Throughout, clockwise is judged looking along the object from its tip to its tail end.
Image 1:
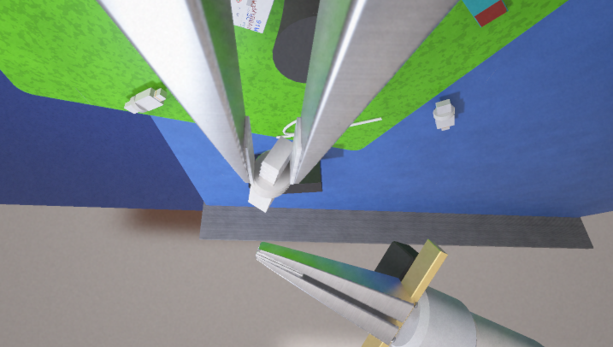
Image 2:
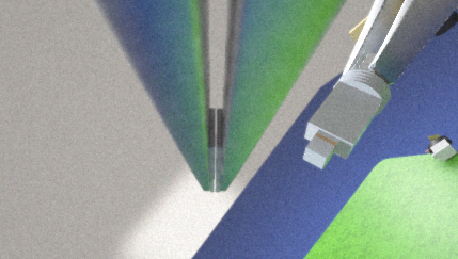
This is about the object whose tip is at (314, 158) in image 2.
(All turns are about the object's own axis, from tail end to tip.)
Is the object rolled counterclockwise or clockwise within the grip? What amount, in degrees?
30 degrees counterclockwise

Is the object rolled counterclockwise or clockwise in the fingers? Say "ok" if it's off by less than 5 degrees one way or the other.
counterclockwise
